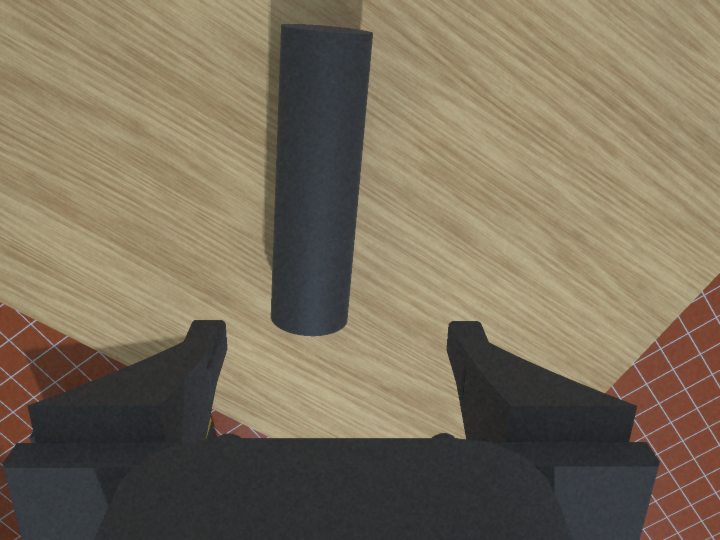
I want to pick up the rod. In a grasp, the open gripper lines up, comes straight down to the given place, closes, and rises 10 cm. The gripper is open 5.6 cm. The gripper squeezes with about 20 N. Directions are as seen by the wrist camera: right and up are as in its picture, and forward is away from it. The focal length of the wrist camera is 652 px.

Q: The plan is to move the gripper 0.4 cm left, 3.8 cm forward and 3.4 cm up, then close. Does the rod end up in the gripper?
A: No

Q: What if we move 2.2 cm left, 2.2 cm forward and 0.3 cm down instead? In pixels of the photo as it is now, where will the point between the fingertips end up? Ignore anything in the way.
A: [263, 337]

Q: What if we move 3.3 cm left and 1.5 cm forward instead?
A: [220, 329]

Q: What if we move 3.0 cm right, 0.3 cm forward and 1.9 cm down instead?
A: [454, 408]

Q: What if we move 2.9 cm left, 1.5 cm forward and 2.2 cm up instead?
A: [236, 250]
